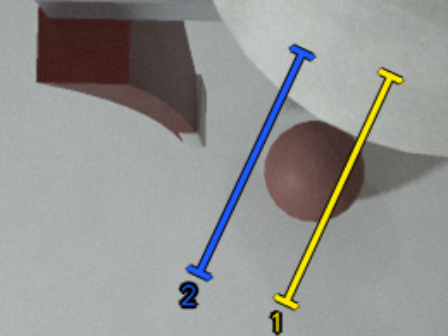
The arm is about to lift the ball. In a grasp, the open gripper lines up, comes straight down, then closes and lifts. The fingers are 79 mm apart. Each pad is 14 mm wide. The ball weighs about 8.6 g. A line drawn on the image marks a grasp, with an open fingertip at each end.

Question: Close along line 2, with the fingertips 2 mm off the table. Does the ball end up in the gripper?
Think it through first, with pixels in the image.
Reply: Open fingertips: [199, 272] and [302, 52]
Way in: clear.
The fingers overlap it by 21 mm from their tips.
They only catch its edge, so the first finger pushes it aside.
Answer: No
